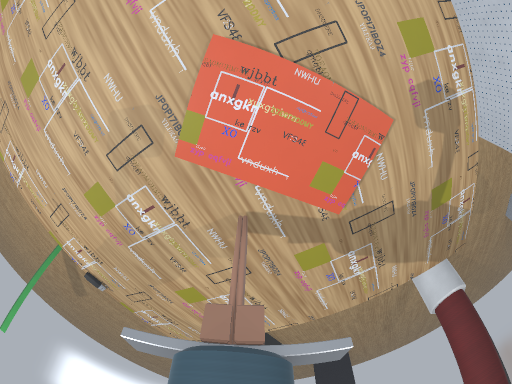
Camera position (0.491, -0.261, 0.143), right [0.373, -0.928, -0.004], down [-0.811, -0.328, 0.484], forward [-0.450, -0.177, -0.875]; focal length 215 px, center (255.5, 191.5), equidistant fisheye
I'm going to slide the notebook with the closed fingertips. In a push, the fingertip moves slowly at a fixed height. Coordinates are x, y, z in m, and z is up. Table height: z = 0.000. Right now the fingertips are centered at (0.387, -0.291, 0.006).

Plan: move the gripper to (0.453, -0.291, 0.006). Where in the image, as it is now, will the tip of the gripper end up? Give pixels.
(276, 152)

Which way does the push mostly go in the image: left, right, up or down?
up

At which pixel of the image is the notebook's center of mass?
(287, 130)

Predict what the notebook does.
It slides along with almost no turn.
